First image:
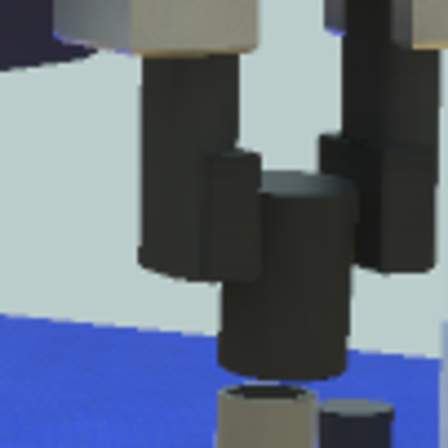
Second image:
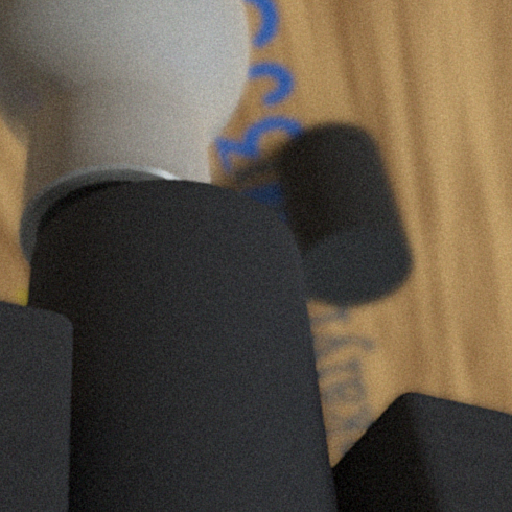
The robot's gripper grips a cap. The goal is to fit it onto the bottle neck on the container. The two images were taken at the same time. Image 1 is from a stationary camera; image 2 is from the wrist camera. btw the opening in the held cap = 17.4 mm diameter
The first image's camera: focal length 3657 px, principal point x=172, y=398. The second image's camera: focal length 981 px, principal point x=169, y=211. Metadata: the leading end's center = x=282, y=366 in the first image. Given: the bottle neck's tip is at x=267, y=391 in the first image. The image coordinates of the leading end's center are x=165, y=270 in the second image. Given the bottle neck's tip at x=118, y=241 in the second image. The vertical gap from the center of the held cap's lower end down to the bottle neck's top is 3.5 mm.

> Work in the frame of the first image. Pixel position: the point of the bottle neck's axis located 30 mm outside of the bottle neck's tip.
x=271, y=197
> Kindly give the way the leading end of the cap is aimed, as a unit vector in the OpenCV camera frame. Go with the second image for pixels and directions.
[-0.02, -0.74, 0.68]
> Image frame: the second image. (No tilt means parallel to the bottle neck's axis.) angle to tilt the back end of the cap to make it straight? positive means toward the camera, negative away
+4°
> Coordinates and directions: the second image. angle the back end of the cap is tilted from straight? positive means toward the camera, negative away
-4°
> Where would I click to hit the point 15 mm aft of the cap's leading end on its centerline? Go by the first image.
x=287, y=271
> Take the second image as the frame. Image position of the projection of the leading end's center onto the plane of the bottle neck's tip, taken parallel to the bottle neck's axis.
x=163, y=238
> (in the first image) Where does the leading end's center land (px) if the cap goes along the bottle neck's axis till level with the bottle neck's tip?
x=281, y=389
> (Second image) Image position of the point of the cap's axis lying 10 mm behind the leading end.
x=168, y=384
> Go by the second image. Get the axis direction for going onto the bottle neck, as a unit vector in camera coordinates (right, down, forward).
[-0.05, -0.69, 0.73]
